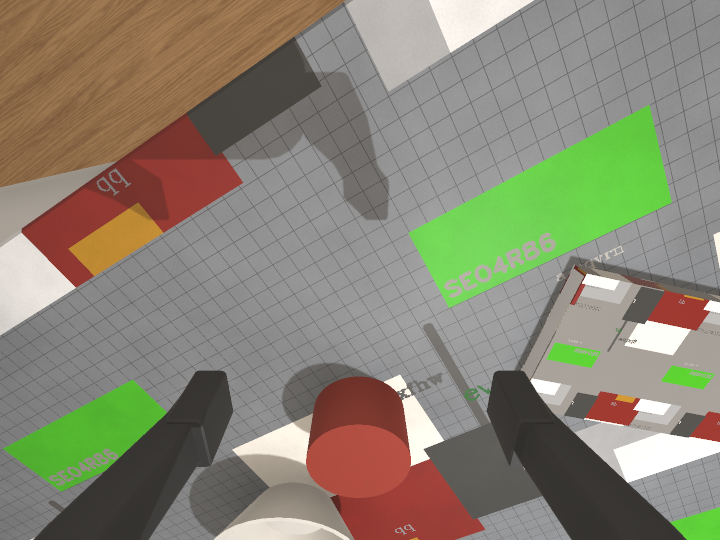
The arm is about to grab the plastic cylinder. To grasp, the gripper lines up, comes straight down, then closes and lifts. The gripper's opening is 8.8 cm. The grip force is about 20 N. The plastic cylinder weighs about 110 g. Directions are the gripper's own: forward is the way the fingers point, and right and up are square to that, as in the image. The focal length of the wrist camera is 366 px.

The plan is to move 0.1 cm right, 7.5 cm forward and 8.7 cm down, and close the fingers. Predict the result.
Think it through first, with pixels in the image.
Open fingertips: (291, 414) and (432, 414)
Their height above the table: 2.0 cm
Way in: clear.
The fingers overlap it by 2.0 cm from their tips.
Width at the pads: 5.8 cm
Once gripped, the pads press on it about 20° from head-on.
Weight: about 110 g
Center of mass: (358, 435), 1.8 cm horizontally from the middle of where it's gripped
The pads can hold that.
Answer: It's held firmly, and lifts cleanly.
